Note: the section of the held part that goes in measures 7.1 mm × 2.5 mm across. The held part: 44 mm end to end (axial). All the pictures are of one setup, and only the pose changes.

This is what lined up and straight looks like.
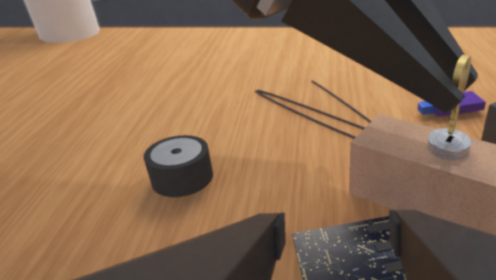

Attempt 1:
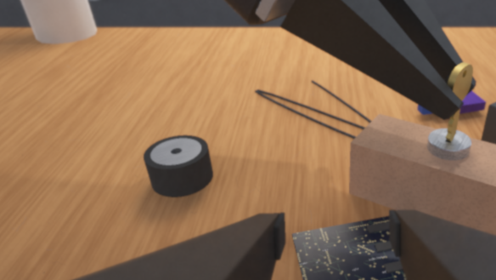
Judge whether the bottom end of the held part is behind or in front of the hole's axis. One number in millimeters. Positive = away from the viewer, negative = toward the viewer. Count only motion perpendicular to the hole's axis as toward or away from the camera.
-1.8

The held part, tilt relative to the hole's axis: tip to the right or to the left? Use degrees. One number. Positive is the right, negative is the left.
0

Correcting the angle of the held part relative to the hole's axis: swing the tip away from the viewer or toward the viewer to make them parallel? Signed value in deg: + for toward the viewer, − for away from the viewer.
1
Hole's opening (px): [449, 138]

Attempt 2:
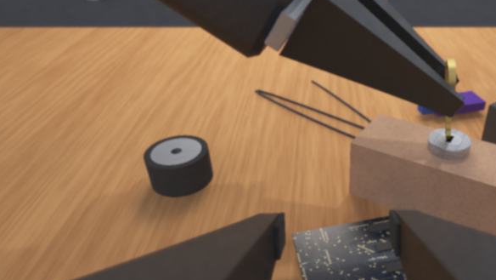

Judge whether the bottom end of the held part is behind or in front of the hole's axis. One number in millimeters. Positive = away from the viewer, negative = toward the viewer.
0.4

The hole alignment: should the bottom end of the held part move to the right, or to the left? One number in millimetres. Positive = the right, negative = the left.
1.2

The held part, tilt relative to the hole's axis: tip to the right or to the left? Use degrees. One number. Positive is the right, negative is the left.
6

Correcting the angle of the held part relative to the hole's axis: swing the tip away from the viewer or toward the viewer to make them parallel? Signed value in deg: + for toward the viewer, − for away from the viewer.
-1
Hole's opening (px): [449, 138]
